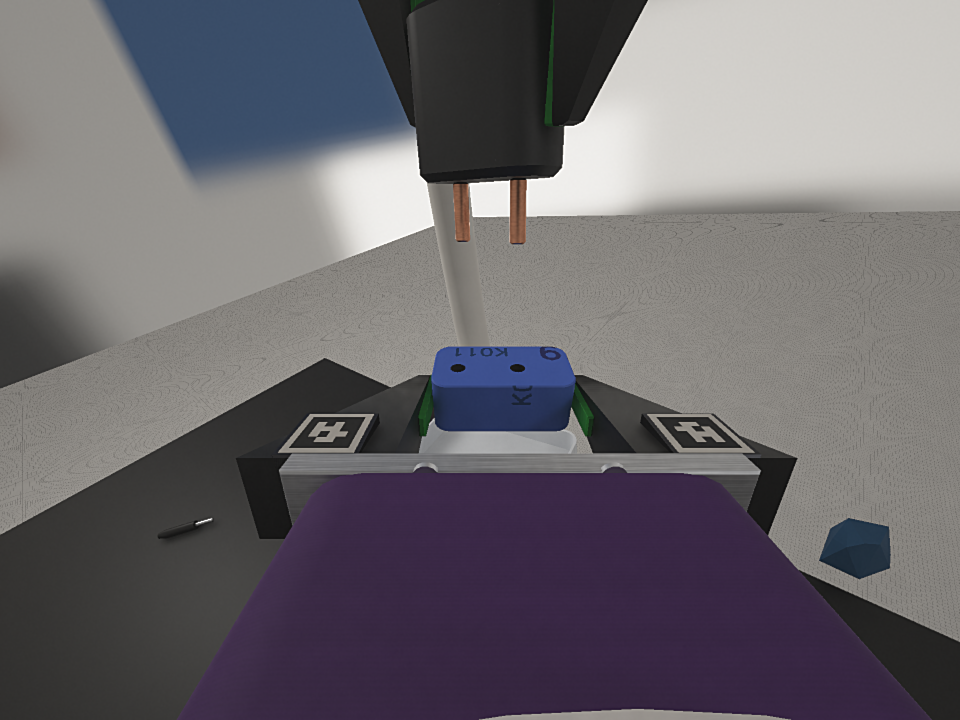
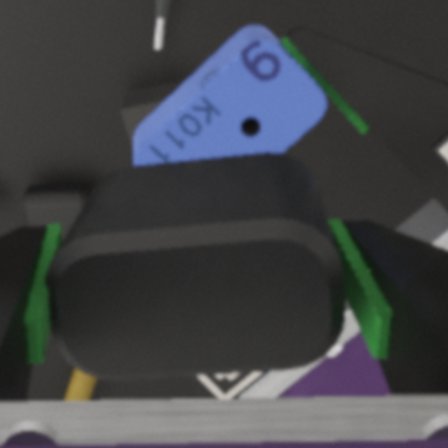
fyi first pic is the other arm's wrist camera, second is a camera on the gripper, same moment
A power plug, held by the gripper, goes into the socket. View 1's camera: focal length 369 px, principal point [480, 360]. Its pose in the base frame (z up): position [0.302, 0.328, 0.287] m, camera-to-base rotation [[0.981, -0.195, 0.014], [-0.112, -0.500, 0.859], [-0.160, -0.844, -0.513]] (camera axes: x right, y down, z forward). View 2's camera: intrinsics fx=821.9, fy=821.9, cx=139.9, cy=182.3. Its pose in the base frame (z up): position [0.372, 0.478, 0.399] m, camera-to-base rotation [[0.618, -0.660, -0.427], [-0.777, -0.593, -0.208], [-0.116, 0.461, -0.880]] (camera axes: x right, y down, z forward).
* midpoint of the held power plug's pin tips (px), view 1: [489, 242]
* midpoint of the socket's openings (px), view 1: [487, 368]
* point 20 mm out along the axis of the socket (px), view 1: [488, 310]
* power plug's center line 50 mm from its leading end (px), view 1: [484, 17]
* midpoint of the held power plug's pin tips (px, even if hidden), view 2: [208, 188]
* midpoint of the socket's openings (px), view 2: [220, 154]
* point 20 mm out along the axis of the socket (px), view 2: [228, 185]
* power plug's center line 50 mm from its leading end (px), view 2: [192, 299]
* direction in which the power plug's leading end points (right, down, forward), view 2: [0.12, -0.29, 0.95]
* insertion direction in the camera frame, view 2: [0.00, -0.36, 0.93]
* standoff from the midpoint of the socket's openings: 37 mm
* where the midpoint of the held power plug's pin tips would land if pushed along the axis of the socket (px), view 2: [196, 129]
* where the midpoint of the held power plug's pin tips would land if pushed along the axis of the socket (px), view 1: [487, 354]

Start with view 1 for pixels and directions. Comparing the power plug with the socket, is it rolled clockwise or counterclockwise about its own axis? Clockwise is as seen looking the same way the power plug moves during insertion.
clockwise

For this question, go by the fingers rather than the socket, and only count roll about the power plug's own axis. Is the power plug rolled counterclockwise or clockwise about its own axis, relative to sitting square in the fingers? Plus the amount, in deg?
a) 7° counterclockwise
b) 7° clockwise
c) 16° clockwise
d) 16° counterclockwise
a

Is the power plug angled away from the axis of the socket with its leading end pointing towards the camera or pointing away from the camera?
towards

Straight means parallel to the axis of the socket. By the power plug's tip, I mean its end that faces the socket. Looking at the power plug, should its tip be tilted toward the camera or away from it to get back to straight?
away

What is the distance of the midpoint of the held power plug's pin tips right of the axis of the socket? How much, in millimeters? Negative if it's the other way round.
0

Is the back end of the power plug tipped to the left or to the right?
left

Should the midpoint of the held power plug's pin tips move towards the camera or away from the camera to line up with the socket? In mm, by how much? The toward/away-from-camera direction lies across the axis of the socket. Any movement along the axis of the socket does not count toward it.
towards, 8 mm

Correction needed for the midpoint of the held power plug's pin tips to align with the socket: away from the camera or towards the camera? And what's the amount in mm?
towards, 8 mm

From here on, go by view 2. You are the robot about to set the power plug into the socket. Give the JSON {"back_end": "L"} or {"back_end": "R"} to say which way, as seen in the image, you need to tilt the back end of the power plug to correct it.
{"back_end": "R"}

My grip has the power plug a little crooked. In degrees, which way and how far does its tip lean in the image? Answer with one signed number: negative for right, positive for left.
-6°
